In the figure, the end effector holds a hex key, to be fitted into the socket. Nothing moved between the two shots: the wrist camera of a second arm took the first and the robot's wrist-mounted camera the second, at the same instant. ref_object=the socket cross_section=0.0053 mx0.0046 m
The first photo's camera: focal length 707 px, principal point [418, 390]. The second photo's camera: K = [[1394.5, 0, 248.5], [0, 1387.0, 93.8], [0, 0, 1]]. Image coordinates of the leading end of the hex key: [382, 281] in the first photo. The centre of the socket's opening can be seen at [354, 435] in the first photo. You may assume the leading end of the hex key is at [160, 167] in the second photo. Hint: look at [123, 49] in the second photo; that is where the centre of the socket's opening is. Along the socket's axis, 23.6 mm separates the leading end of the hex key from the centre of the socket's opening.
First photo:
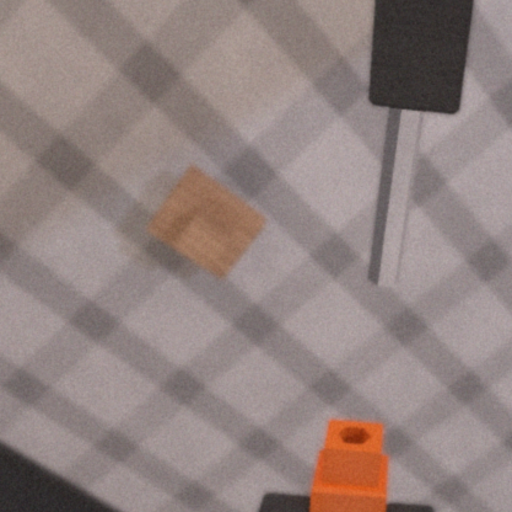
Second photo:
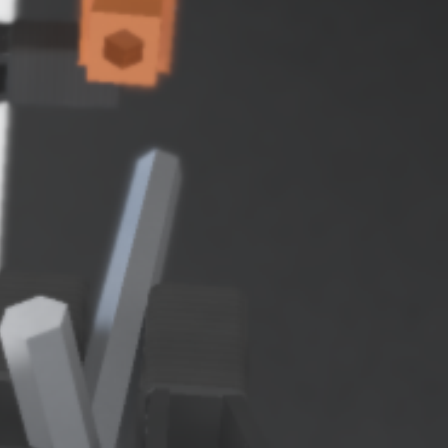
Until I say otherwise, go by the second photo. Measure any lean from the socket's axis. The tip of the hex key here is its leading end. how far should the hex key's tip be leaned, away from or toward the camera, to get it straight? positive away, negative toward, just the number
+3°
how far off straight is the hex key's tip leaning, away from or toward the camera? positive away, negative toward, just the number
-3°
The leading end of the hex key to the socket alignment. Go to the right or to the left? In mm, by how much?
left, 5.6 mm
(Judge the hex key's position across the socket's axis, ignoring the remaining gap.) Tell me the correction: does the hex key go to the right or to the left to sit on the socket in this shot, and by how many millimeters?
To the left, 5.6 millimeters
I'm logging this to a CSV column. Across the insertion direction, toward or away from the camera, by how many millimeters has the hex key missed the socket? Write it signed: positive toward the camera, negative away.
-2.0
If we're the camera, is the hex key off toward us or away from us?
away from us
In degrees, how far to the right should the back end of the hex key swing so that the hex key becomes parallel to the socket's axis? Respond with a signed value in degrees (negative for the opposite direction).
4
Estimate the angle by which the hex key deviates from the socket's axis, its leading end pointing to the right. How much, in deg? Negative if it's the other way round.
4
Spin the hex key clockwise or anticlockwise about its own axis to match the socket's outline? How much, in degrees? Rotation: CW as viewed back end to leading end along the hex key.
clockwise, 13°
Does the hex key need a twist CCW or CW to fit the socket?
It needs a 13° twist CW.
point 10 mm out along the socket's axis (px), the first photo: [358, 379]
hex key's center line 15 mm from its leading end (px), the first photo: [397, 180]
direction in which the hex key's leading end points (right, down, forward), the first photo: [-0.15, 0.81, 0.57]
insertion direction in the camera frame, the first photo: [-0.11, 0.85, 0.51]
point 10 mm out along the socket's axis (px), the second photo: [117, 85]
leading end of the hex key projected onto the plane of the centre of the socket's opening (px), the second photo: [169, 71]
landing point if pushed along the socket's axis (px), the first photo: [370, 417]
